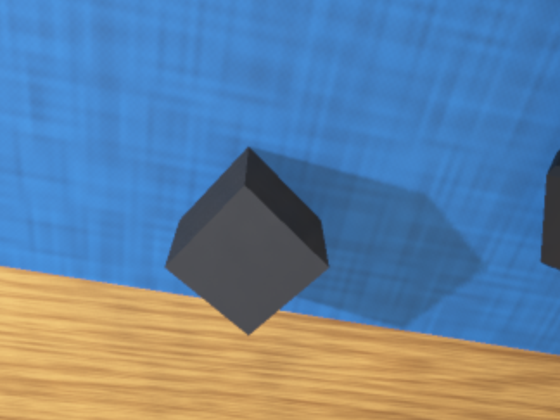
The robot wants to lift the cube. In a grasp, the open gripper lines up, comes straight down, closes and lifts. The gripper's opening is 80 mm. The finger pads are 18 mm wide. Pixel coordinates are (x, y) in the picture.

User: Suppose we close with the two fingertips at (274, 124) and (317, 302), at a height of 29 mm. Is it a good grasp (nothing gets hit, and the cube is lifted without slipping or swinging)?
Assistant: No
